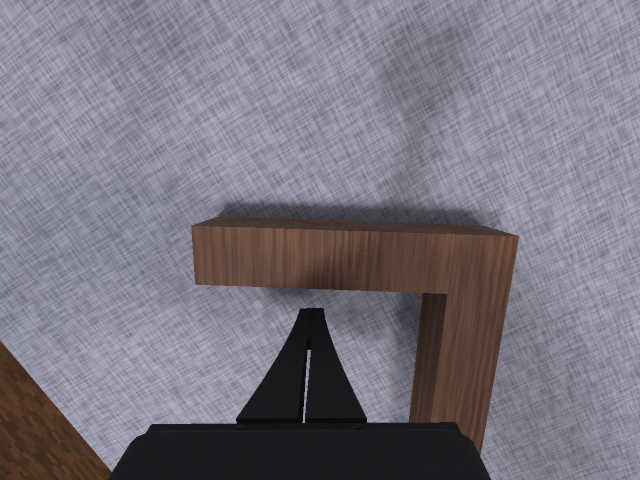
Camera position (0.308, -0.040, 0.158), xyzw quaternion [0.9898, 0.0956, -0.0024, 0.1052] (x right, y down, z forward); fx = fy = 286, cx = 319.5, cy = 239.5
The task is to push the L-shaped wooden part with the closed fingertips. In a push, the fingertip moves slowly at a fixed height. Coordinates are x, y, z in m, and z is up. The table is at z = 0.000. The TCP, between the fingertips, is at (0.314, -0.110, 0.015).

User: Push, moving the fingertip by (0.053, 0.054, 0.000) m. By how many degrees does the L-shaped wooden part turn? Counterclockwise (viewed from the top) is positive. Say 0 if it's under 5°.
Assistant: -21
